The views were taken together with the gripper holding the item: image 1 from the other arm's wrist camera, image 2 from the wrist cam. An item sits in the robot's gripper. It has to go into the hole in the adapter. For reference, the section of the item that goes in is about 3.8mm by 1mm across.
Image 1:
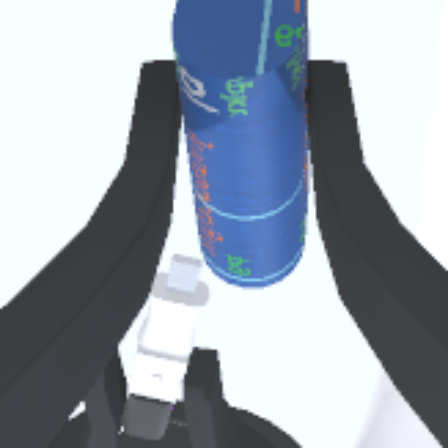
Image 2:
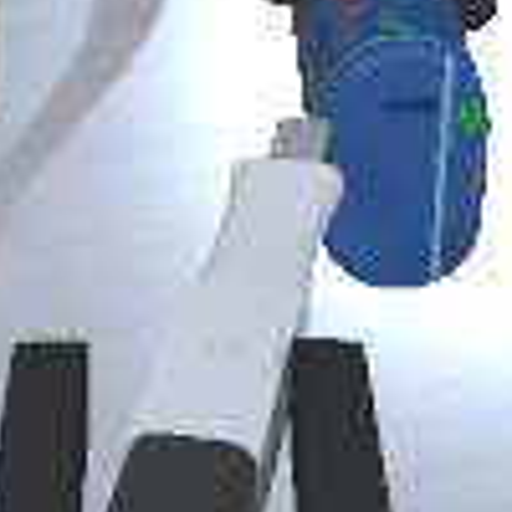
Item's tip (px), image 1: (187, 260)
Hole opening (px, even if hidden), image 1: (252, 253)
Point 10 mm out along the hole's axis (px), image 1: (255, 293)
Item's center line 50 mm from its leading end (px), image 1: (149, 400)
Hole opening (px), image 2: (410, 106)
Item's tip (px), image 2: (305, 123)
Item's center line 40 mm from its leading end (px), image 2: (197, 467)
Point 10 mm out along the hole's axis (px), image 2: (427, 167)
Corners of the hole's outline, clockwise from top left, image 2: (383, 96), (439, 97), (438, 115), (382, 114)
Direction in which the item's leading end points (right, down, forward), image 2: [0.19, -0.28, 0.94]
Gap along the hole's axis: 3.3 mm
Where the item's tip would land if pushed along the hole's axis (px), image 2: (302, 104)
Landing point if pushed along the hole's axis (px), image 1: (185, 246)
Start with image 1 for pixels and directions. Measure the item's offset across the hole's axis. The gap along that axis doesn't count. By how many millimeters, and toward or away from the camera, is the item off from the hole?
2.1 mm away from the camera.
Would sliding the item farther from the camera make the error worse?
Yes
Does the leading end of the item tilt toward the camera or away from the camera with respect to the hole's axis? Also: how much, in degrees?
Toward, 5°
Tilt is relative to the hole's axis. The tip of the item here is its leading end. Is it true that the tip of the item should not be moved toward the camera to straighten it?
Yes
